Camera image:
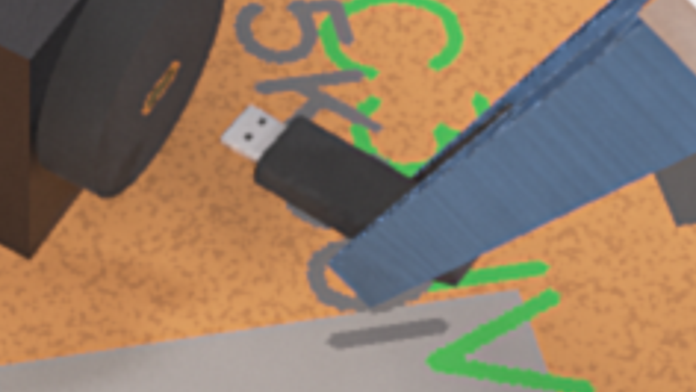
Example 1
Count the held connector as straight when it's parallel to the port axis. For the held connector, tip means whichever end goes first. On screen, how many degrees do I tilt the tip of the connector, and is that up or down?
4°, down
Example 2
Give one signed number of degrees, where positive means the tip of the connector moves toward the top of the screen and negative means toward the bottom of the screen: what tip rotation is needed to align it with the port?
-4
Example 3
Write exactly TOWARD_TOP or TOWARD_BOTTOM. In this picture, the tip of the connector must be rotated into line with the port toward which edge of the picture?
TOWARD_BOTTOM
